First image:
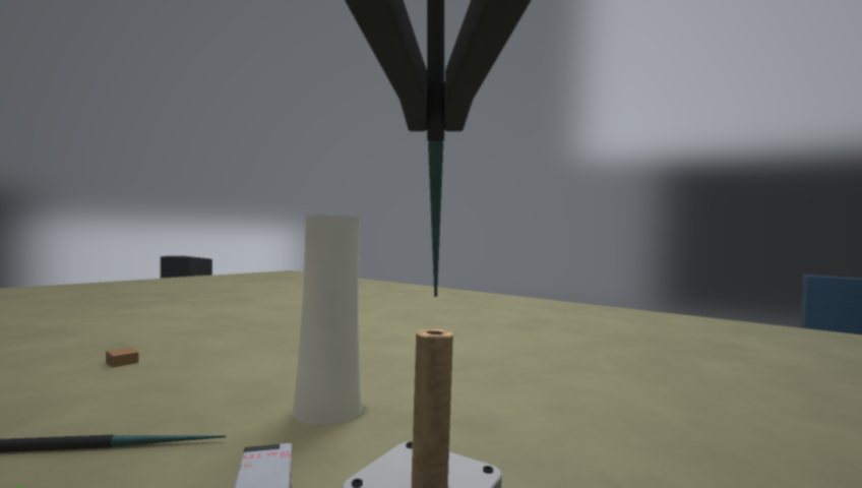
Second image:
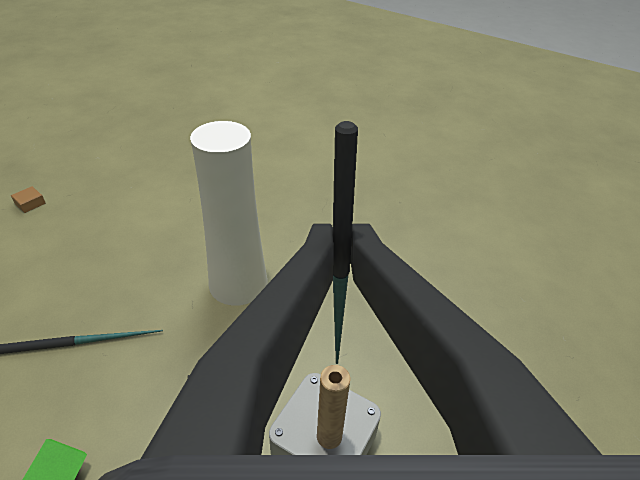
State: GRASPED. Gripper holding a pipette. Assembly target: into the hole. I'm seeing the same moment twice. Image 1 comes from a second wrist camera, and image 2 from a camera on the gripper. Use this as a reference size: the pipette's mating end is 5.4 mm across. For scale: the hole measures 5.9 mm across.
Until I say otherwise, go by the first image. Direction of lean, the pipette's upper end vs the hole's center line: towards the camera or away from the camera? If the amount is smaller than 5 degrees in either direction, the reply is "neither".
neither
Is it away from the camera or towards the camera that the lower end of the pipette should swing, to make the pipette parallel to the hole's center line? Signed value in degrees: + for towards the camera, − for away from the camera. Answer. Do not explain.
-0.8
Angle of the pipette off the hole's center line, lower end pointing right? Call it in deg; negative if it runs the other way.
+1.9
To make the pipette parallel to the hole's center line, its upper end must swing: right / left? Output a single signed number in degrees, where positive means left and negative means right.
-1.9
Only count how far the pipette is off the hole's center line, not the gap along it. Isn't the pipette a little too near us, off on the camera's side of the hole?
Yes
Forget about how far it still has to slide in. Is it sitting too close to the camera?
Yes
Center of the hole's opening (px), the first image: (434, 332)
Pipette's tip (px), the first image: (435, 296)
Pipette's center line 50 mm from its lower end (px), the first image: (435, 148)
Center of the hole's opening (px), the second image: (335, 377)
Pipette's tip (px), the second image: (337, 362)
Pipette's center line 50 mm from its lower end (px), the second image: (340, 277)
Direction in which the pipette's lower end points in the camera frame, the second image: [0.00, 0.74, 0.67]
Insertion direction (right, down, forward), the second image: [-0.03, 0.73, 0.68]
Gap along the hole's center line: 12.4 mm
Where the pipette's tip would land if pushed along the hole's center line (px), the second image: (335, 379)
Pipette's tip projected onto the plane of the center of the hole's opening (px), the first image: (434, 333)
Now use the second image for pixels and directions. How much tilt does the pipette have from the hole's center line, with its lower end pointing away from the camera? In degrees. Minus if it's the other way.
-0.6
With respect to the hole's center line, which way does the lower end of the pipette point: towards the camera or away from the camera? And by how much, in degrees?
Towards, 0.6 degrees
